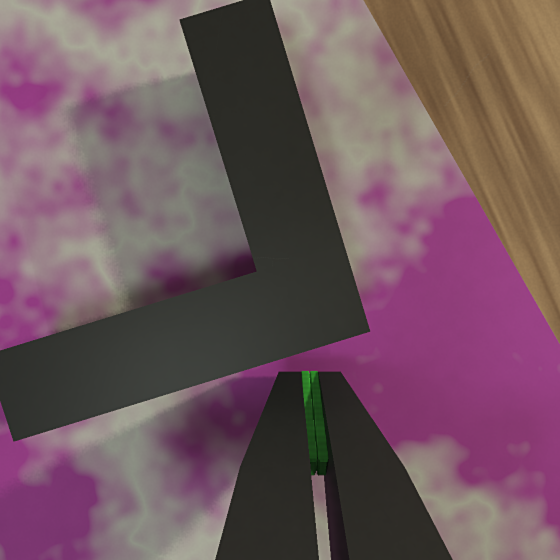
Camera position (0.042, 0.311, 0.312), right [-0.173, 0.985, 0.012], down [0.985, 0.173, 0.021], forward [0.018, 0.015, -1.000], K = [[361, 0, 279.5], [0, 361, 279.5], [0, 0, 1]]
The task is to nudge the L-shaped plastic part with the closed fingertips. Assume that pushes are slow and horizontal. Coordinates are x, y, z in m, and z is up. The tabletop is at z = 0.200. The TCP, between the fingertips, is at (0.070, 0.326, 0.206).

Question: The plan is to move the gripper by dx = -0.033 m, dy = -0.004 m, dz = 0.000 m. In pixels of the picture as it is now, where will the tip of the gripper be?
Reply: (316, 264)

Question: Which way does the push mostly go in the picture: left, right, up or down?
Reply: up

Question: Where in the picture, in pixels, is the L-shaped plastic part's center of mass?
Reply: (220, 259)

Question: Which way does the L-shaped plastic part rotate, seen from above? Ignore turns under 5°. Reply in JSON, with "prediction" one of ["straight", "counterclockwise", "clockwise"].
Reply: {"prediction": "counterclockwise"}

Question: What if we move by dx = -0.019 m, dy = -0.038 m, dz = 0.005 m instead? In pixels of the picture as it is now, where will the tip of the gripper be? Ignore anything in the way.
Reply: (188, 294)
